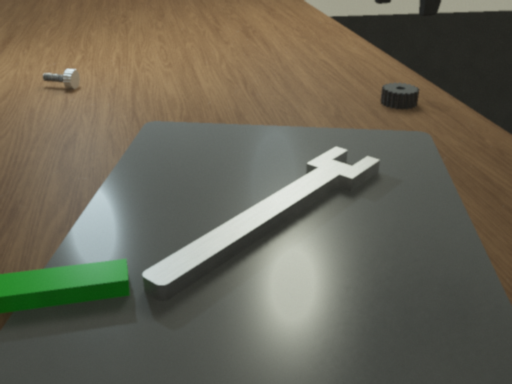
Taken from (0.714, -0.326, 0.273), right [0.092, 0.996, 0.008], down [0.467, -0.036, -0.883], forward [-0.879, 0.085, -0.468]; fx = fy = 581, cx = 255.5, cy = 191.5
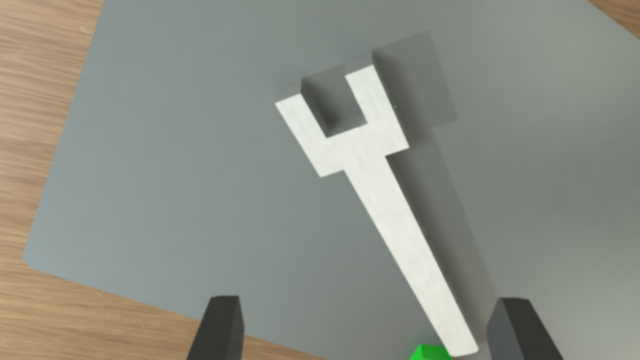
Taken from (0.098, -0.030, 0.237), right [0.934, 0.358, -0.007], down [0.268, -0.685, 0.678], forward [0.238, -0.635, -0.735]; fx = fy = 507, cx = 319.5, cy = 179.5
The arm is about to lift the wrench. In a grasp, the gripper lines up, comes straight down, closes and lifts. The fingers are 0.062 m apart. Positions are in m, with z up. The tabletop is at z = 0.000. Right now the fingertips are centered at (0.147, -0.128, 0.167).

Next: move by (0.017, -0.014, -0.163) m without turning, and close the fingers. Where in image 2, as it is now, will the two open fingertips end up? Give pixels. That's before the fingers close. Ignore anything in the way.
(305, 54) and (426, 55)

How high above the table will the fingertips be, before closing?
0.004 m

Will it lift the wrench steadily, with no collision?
No

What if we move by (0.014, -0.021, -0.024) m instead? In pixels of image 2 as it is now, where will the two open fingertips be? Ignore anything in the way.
(275, 287) and (473, 289)

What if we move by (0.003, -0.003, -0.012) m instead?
(255, 281) and (485, 283)

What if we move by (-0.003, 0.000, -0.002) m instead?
(231, 302) and (481, 304)

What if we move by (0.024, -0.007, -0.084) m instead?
(323, 145) and (483, 146)

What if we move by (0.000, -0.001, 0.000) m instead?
(240, 312) and (490, 314)

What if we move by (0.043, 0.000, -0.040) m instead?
(385, 232) and (576, 233)
